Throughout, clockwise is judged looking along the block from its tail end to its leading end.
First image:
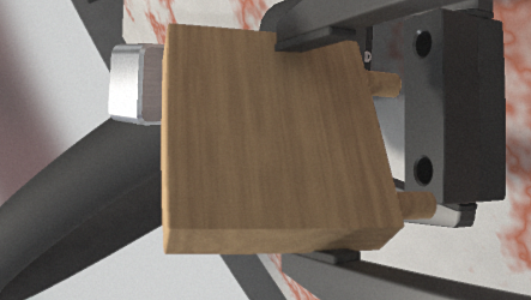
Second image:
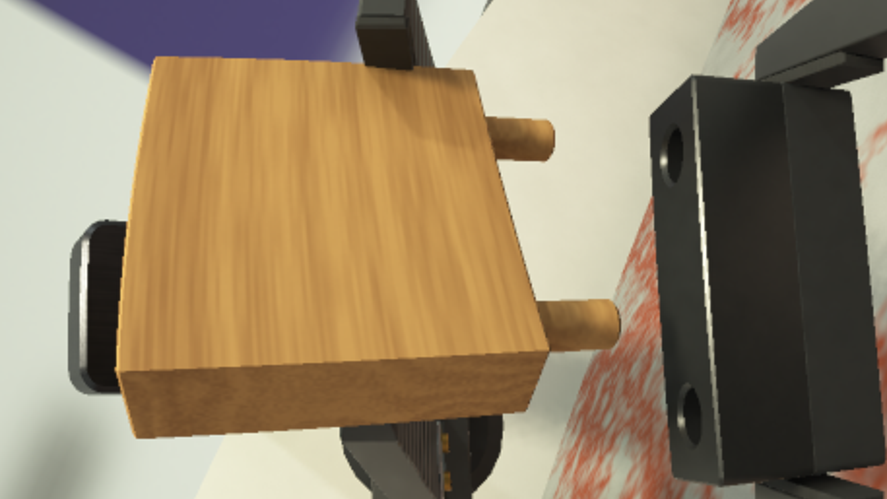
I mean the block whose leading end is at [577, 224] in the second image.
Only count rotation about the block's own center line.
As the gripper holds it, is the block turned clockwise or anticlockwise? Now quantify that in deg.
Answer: 32° anticlockwise

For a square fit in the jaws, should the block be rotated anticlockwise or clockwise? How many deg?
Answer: 32° clockwise

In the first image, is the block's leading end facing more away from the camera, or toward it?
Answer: Away
